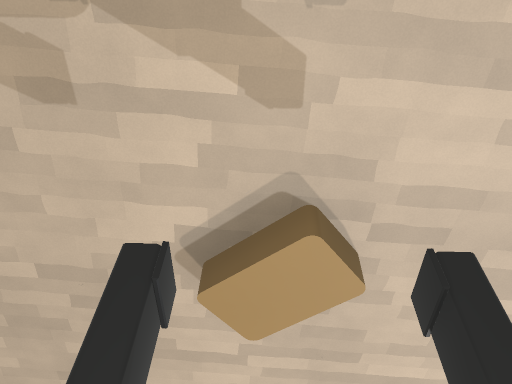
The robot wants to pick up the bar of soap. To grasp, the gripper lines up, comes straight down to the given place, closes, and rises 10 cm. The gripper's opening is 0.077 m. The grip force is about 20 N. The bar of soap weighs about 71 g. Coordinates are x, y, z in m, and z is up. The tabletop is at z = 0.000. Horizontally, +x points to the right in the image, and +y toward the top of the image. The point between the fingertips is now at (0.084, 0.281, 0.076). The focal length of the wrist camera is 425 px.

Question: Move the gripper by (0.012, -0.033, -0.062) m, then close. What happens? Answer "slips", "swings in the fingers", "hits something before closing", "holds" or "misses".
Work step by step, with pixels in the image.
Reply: Open fingertips: (230, 220) and (391, 224)
Their height above the table: 0.014 m
Way in: clear.
The fingers overlap it by 0.009 m from their tips.
They meet a corner or a slope.
That's too steep for friction to hold.
Answer: slips

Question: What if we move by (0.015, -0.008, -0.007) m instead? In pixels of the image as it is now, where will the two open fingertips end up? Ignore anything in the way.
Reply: (223, 269) and (452, 275)

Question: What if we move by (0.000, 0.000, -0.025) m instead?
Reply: (186, 215) and (398, 220)

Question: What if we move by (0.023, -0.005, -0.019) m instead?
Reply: (249, 237) and (465, 243)

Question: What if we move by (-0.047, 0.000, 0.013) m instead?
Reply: (5, 294) and (266, 302)

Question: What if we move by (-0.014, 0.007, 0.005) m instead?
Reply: (120, 261) and (381, 268)

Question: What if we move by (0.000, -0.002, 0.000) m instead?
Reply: (174, 271) and (416, 278)
